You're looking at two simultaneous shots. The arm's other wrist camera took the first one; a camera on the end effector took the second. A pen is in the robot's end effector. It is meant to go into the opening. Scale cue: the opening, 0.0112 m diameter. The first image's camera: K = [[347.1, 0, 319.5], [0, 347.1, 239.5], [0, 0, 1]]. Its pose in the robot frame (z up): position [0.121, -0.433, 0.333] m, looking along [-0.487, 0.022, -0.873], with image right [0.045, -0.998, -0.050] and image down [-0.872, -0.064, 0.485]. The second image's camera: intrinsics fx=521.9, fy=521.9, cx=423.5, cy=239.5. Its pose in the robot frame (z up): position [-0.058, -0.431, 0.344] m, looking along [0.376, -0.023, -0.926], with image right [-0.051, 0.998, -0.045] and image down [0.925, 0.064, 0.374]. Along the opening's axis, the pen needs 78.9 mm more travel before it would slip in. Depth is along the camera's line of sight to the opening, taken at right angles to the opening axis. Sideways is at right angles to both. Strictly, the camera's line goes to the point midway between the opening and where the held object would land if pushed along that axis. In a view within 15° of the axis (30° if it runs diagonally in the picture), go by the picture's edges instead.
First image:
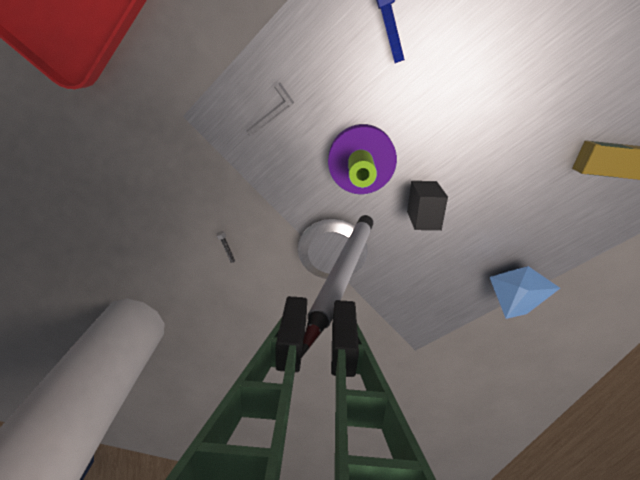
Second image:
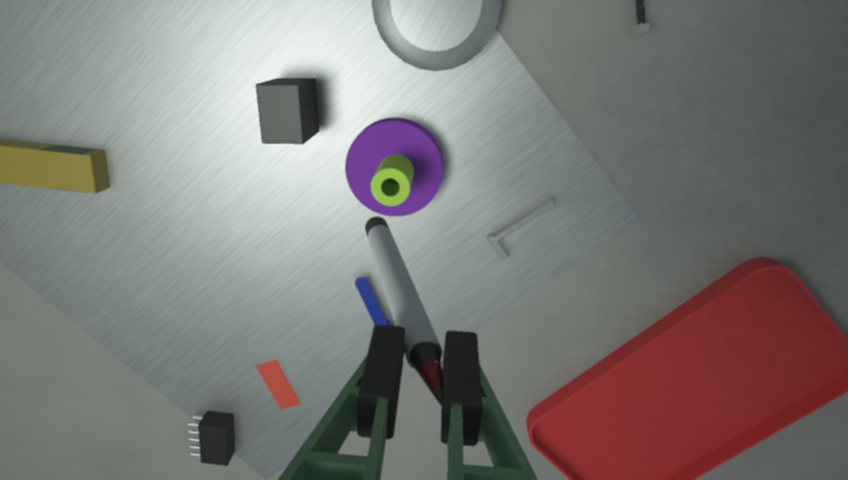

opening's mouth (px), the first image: (362, 174)
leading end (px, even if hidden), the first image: (366, 221)
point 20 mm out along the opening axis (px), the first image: (364, 182)
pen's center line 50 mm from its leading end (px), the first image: (347, 260)
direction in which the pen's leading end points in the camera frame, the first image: [0.31, -0.45, 0.84]
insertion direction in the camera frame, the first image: [0.05, -0.48, 0.87]
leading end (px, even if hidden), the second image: (376, 226)
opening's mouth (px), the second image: (390, 187)
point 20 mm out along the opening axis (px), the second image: (386, 197)
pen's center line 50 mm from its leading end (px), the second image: (394, 276)
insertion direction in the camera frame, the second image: [0.05, -0.37, 0.93]
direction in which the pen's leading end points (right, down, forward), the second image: [-0.22, -0.38, 0.90]
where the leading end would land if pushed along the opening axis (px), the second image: (393, 178)
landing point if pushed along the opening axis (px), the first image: (359, 180)
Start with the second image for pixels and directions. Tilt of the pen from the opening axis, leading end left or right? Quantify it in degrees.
left, 14°
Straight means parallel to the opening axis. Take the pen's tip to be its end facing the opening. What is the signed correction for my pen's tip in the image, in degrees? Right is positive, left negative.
14°
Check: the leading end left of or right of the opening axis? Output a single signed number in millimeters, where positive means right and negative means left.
0
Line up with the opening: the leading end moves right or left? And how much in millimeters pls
0 mm
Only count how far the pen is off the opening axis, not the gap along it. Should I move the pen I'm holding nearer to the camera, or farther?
I should move it farther.
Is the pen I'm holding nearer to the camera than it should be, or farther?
It's nearer than it should be.
